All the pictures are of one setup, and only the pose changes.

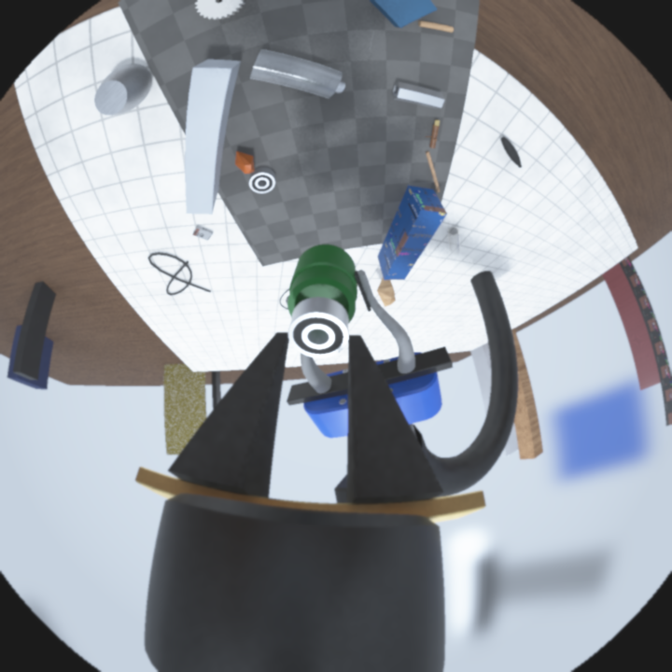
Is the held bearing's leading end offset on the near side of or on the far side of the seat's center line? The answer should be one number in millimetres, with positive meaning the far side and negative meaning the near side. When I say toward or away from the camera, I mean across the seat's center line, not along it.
0.0
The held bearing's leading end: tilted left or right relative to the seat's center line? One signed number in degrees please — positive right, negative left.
0.0
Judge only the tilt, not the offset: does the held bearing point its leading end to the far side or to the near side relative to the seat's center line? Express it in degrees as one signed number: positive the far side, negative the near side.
0.0

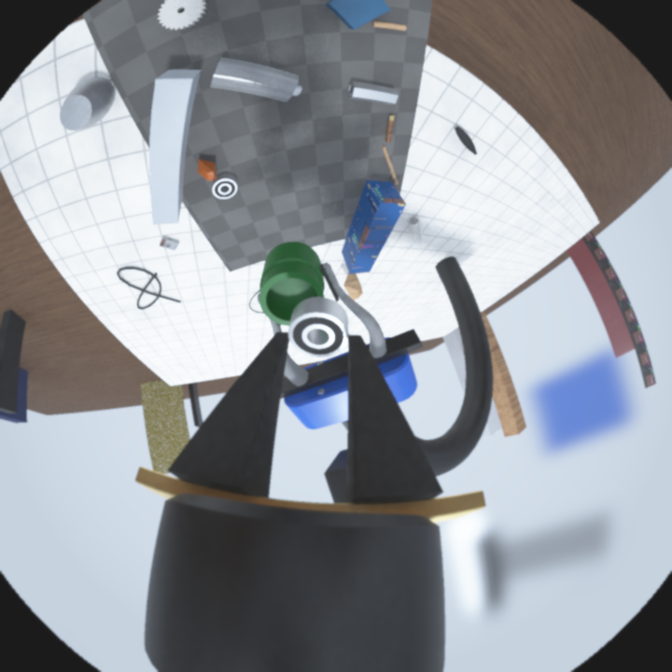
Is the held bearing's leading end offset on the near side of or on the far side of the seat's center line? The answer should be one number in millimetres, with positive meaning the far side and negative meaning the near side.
-0.8
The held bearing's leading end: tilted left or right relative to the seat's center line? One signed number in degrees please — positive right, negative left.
+8.6
